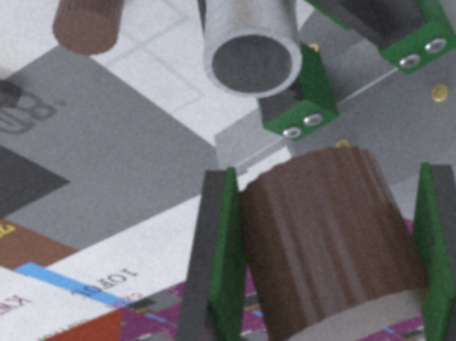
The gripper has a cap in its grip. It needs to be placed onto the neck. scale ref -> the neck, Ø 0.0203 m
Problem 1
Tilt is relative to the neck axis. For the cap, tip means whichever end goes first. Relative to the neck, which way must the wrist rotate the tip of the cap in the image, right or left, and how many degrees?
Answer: Right, 14 degrees
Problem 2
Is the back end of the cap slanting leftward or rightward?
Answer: It slants rightward.
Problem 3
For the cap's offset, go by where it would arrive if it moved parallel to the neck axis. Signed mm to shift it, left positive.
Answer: 8.8 mm
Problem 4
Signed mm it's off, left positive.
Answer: -8.8 mm
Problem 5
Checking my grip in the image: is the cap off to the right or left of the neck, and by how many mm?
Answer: Right, 8.8 mm
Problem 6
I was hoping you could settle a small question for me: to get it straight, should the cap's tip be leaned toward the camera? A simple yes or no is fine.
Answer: No
